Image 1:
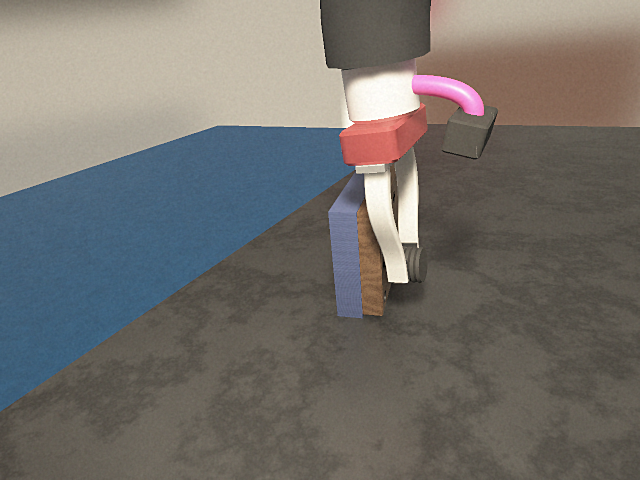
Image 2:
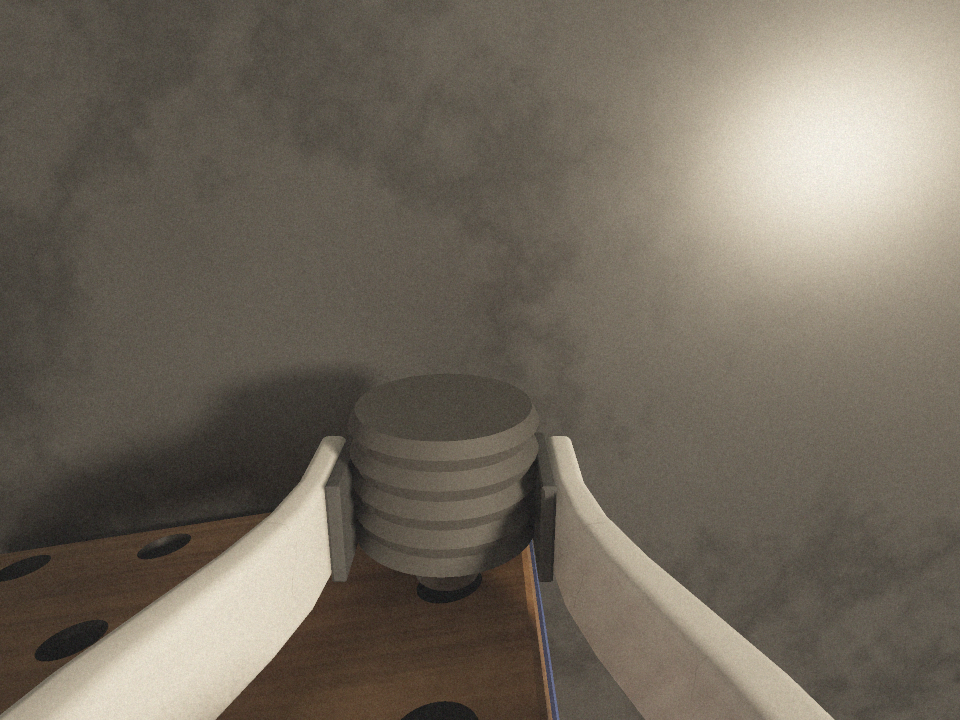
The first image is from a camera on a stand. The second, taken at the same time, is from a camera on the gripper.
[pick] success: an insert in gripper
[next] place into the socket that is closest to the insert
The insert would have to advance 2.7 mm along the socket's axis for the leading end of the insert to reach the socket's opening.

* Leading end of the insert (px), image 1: (387, 263)
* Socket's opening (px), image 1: (384, 263)
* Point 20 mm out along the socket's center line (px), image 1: (405, 264)
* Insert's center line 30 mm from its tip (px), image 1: (418, 264)
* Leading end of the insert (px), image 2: (447, 570)
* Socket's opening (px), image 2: (449, 583)
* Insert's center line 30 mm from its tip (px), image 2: (444, 426)
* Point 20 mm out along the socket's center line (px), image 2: (430, 486)
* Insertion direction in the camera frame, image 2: [0.17, 0.96, 0.21]
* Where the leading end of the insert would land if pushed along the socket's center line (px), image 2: (449, 583)
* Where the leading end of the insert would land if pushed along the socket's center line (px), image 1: (384, 263)
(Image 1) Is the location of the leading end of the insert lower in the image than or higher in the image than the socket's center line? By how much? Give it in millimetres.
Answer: Lower, 0.1 mm
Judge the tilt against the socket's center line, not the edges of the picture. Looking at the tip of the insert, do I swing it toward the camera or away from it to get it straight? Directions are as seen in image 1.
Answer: Toward
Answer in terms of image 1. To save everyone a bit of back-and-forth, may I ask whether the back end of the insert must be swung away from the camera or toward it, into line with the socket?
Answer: Away
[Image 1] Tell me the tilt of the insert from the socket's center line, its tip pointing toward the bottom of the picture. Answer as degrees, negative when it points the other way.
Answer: 1
